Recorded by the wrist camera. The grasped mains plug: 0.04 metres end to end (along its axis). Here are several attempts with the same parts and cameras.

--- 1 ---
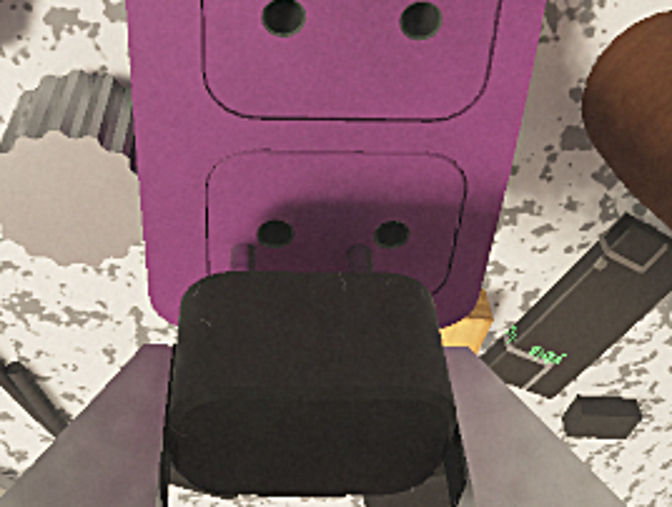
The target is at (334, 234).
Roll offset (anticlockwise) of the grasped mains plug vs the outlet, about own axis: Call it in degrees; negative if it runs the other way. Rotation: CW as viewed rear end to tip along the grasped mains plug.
-0.4
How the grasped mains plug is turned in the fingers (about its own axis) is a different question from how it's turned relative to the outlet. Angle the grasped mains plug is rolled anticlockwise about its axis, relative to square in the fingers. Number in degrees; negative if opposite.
0.0
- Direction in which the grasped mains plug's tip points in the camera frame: [0.02, -0.56, 0.82]
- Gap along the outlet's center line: 0 mm

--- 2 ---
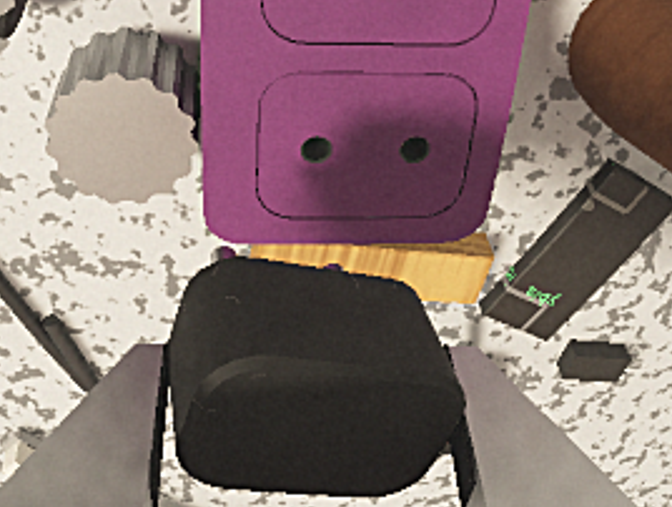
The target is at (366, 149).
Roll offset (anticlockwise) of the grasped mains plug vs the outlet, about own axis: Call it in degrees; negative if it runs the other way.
-15.5
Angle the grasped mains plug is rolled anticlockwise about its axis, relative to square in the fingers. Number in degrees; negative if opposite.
-15.0
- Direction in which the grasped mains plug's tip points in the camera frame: [-0.12, -0.46, 0.88]
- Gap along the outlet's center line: 26 mm

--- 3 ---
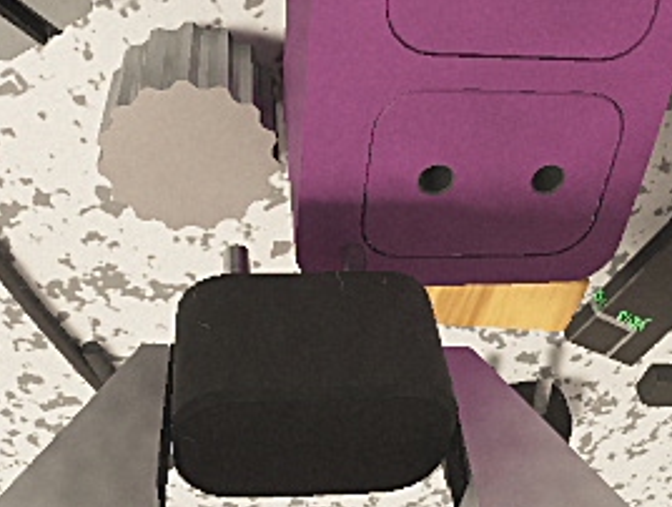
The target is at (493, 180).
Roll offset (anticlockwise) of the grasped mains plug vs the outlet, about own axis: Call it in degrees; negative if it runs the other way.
0.0
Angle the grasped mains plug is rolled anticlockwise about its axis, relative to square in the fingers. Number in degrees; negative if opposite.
0.0
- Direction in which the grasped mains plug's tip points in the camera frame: [-0.02, -0.57, 0.82]
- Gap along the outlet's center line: 0 mm

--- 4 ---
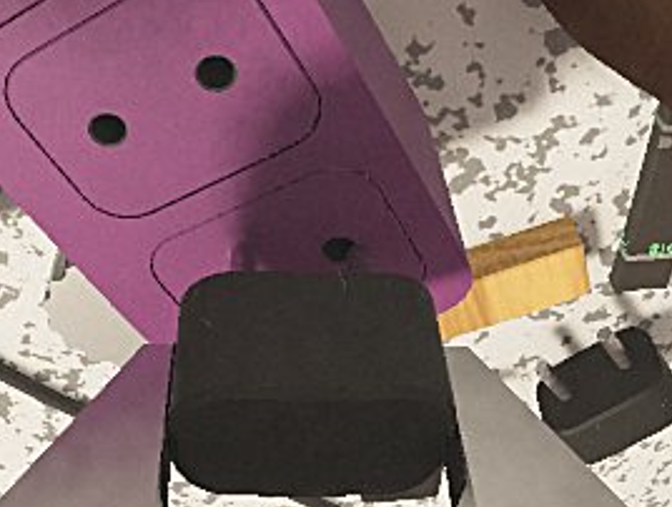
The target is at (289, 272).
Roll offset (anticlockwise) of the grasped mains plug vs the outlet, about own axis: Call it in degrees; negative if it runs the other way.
-31.6
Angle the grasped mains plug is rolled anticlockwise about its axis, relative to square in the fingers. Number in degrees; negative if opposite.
0.0
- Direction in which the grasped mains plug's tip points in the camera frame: [0.02, -0.56, 0.82]
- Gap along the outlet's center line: 0 mm

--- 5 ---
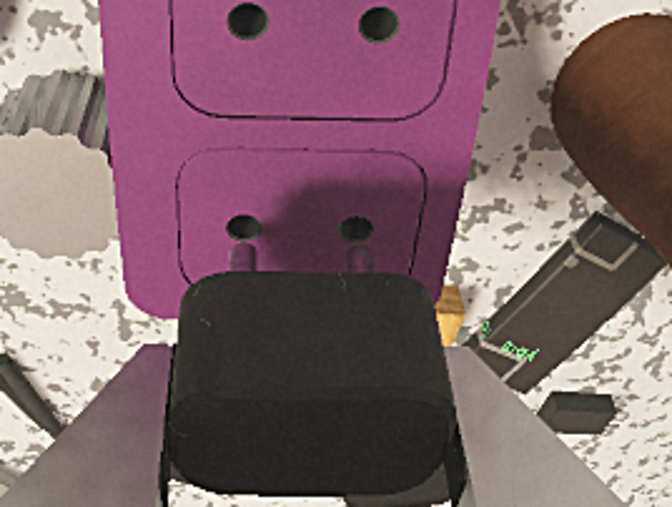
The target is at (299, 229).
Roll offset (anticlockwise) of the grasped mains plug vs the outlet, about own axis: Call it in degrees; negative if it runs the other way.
0.0
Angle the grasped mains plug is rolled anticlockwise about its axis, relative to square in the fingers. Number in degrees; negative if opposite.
0.0
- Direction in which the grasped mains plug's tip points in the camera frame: [0.02, -0.56, 0.82]
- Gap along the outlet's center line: 6 mm

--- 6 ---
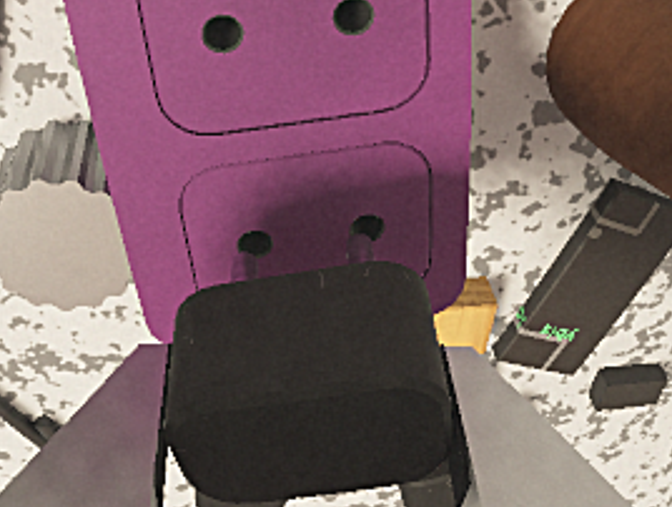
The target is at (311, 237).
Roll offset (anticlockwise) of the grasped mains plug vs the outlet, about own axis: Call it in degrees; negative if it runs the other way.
+5.2
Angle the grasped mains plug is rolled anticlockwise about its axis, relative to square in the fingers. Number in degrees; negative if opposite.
+13.2
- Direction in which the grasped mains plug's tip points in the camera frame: [0.02, -0.56, 0.82]
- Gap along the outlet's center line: 3 mm

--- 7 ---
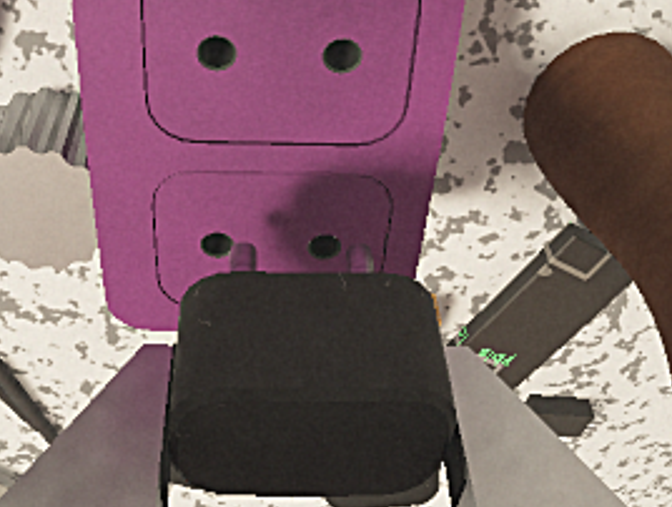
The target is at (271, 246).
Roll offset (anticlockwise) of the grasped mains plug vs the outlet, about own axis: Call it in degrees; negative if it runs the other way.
0.0
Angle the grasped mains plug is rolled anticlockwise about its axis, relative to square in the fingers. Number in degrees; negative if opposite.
0.0
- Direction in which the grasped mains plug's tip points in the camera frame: [0.02, -0.57, 0.82]
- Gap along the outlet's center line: 9 mm

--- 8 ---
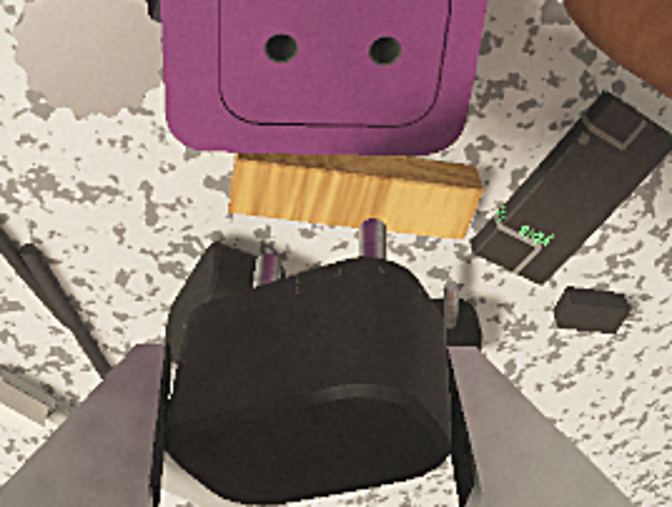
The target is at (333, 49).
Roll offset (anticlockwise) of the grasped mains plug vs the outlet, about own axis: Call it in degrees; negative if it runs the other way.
+31.8
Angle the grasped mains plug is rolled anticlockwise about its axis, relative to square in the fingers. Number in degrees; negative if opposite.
+32.1
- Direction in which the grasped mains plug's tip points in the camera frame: [0.12, -0.63, 0.77]
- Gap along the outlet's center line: 31 mm
